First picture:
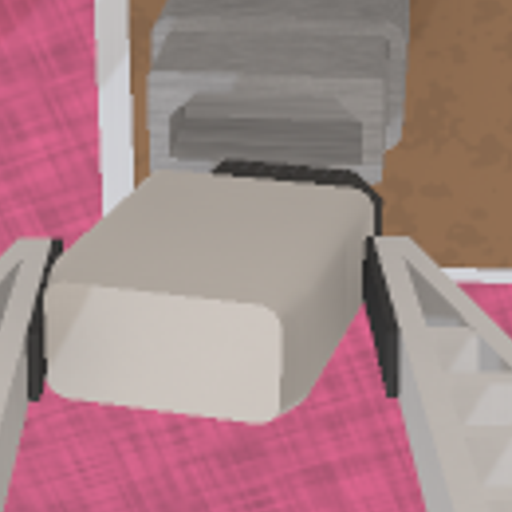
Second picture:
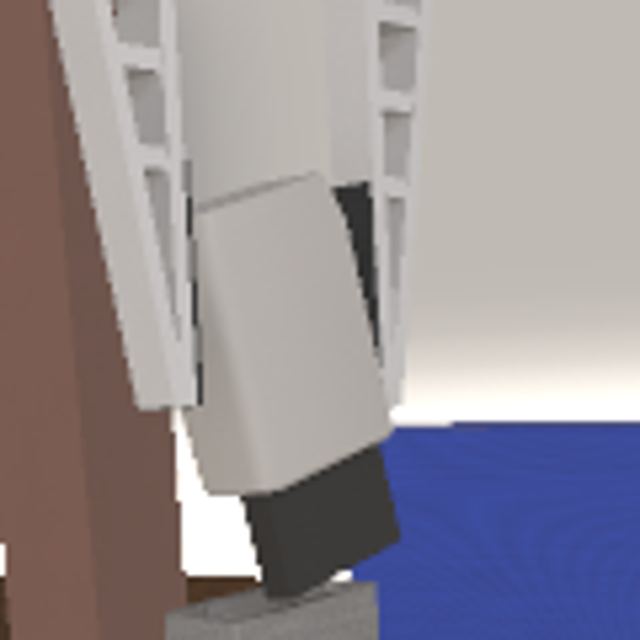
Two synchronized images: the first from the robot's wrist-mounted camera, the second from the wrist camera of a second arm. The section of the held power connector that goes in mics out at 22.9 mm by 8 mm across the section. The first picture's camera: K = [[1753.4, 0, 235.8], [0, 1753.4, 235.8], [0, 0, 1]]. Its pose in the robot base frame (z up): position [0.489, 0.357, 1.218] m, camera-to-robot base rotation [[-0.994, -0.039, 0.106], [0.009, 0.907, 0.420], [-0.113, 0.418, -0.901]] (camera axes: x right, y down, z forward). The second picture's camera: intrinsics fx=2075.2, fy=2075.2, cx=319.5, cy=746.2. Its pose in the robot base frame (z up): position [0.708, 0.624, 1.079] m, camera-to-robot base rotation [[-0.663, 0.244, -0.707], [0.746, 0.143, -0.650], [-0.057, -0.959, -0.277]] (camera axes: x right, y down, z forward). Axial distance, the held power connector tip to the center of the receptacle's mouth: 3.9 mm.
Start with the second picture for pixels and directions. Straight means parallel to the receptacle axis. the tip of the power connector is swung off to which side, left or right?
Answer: right
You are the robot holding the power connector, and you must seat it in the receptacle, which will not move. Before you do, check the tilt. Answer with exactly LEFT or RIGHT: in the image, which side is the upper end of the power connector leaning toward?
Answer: LEFT
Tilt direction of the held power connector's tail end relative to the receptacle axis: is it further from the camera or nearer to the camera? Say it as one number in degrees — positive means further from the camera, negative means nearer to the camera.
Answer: -3
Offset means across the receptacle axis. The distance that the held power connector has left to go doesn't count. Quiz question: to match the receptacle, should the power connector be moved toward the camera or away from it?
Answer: Away from it
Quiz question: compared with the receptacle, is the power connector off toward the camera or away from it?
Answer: Toward it
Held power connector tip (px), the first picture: (290, 195)
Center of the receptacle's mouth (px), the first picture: (265, 128)
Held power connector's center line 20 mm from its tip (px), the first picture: (245, 250)
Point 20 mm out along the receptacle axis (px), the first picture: (247, 193)
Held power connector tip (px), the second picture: (326, 569)
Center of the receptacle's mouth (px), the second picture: (272, 598)
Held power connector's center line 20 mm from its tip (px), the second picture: (290, 425)
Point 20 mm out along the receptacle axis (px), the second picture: (262, 450)
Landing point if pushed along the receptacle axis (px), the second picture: (328, 598)
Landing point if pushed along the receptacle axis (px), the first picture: (292, 183)
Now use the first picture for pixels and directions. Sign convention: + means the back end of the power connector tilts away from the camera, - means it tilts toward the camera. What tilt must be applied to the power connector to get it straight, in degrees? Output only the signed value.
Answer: +3
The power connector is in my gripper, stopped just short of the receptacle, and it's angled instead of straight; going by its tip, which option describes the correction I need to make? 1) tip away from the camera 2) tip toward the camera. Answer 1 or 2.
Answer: 2
